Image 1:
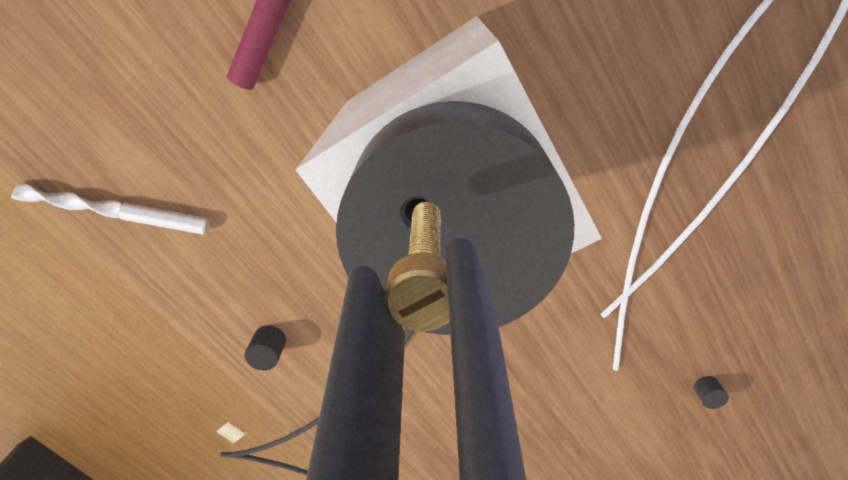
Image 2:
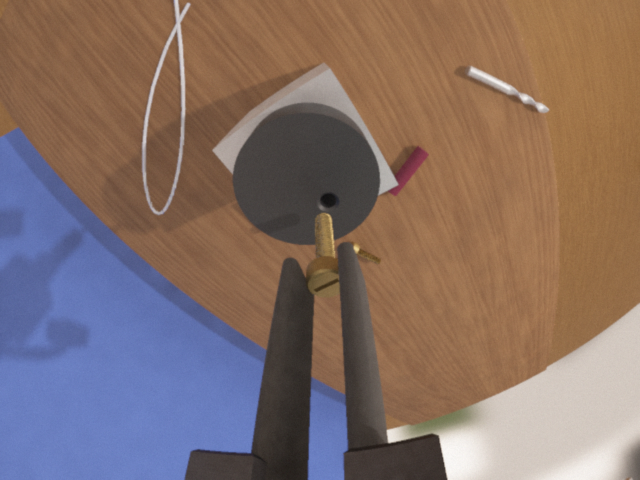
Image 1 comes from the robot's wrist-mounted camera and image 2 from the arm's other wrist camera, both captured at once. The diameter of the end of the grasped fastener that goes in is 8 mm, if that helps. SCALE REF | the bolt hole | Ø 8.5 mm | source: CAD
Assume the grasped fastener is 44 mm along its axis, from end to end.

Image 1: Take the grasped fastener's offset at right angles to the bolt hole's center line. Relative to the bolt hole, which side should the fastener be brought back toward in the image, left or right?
Left

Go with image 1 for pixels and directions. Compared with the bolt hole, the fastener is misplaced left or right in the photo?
Right

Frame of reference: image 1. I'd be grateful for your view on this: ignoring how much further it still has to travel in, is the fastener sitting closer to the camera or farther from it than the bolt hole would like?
closer

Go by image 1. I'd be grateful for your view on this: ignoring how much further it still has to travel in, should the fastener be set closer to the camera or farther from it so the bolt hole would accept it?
farther
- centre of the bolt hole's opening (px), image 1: [418, 213]
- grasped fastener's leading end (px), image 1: [426, 214]
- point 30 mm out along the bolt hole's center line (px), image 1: [414, 263]
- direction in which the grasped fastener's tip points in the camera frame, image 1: [0.03, -0.46, 0.89]
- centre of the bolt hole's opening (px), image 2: [328, 202]
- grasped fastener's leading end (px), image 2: [323, 219]
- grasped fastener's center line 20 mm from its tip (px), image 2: [324, 245]
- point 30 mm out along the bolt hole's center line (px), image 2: [331, 237]
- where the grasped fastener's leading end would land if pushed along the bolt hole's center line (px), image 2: [322, 209]
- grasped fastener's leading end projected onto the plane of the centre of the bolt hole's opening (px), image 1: [427, 200]
